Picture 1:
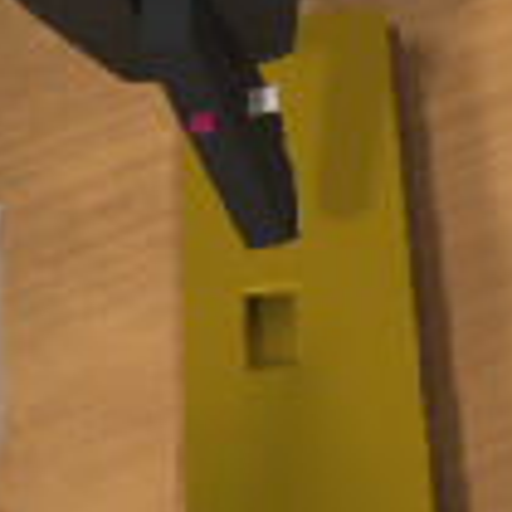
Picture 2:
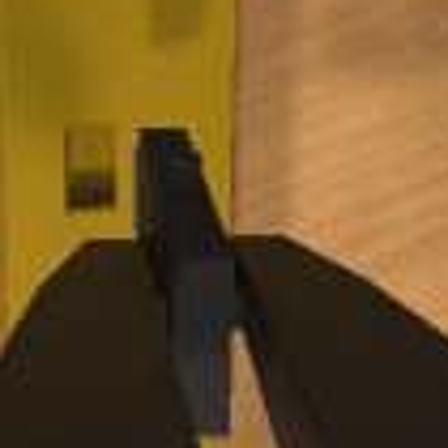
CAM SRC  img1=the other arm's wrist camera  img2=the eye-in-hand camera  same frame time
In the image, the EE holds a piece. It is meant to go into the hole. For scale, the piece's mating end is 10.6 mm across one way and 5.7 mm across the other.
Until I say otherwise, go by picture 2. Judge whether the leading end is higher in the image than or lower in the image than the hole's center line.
higher
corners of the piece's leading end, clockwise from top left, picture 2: [135, 148], [178, 147], [177, 223], [135, 224]

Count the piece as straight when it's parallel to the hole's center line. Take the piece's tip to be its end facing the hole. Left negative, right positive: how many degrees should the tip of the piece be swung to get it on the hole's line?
-10.0°
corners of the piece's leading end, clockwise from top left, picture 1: [256, 181], [295, 174], [298, 238], [259, 245]
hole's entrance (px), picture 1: [271, 326]
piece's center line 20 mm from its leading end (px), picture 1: [238, 129]
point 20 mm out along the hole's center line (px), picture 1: [259, 253]
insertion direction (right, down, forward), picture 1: [0.08, 0.65, 0.76]
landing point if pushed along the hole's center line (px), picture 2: [112, 137]
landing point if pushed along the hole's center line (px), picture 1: [289, 297]
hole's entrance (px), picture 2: [93, 168]
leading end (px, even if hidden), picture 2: [156, 186]
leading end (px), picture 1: [277, 209]
